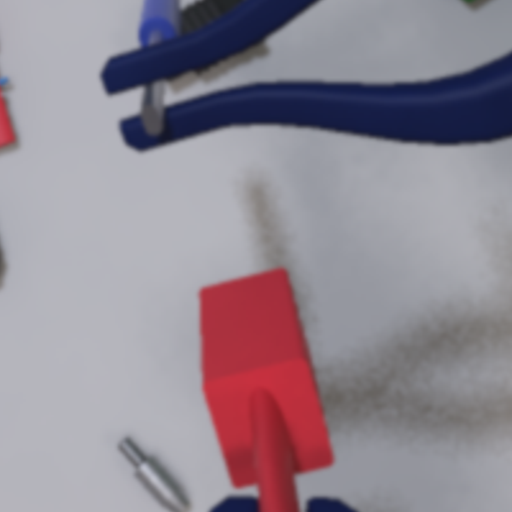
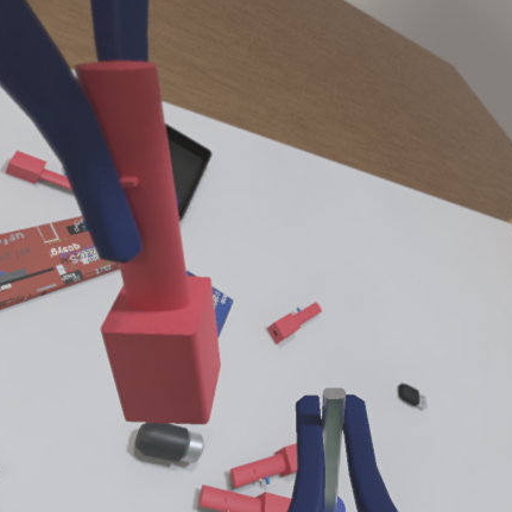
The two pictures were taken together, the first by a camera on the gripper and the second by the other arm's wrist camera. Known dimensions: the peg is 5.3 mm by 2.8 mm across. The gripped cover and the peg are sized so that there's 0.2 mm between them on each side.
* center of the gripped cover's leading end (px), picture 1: (255, 323)
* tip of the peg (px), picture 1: (151, 119)
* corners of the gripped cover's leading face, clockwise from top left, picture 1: (197, 287), (285, 264), (312, 358), (225, 380)
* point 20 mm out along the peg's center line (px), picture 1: (146, 167)
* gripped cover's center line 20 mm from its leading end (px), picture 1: (265, 402)
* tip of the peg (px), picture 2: (334, 393)
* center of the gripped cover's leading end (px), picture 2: (175, 390)
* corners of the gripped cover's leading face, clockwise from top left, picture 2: (147, 360), (221, 362), (208, 426), (123, 422)
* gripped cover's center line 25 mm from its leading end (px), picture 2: (158, 301)
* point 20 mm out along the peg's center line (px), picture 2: (338, 330)
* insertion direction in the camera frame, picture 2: [0.00, 0.89, 0.45]
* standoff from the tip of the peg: 9.5 mm
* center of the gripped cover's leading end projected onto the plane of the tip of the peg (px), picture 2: (180, 419)
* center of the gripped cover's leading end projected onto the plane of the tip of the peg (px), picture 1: (251, 292)
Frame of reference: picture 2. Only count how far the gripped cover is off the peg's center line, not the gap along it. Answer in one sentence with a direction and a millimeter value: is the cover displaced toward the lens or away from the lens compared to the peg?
It is displaced 2.7 mm toward the lens.
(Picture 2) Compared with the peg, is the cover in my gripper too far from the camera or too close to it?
It's too close to the camera.
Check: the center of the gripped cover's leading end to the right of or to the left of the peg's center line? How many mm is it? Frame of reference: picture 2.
34.6 mm left
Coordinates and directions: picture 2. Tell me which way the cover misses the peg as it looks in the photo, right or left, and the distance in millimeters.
Left, 34.6 millimeters
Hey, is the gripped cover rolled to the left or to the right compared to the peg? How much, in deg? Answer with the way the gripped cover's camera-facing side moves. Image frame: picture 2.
3° left
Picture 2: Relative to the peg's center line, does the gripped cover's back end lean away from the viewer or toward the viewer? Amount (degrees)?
0°
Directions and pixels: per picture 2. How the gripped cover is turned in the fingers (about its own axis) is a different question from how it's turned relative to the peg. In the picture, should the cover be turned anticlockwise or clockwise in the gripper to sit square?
clockwise
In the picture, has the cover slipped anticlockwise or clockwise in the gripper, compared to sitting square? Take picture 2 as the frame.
anticlockwise
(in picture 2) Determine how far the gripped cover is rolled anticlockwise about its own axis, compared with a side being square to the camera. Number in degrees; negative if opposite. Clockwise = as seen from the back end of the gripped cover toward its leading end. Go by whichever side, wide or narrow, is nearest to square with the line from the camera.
-24
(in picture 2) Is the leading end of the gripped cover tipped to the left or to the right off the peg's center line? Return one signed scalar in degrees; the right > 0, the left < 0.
0
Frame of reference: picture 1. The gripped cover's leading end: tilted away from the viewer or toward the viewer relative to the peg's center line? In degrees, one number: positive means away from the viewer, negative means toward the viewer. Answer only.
0
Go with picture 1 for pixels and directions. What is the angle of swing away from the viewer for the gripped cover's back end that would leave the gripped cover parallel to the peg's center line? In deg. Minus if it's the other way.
0
